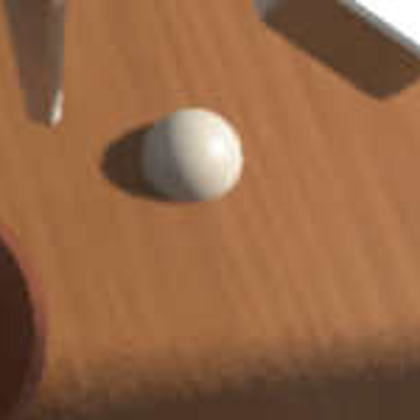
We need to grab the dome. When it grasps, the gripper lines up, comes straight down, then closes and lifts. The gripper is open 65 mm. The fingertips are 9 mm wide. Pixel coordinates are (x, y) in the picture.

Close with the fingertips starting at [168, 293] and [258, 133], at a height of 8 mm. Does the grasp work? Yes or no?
No
